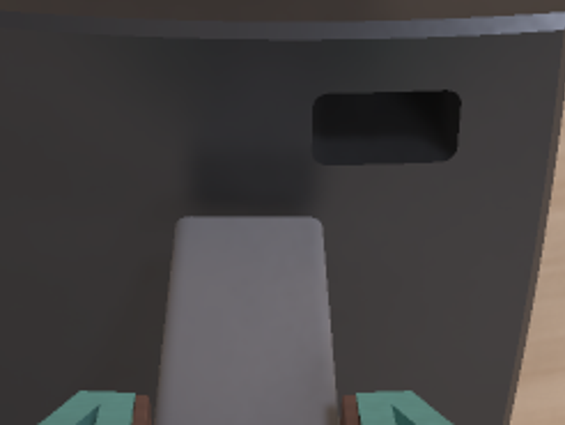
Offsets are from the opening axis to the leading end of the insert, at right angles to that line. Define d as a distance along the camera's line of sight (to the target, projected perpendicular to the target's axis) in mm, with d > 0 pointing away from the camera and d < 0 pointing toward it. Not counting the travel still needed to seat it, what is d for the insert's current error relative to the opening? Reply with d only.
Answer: 9.9
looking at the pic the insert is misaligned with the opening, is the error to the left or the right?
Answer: to the left
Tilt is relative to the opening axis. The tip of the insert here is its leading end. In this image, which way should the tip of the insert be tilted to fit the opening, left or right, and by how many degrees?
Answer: Right, 2 degrees
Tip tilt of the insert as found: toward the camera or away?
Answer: As found, the tip is tilted 3° toward the camera.
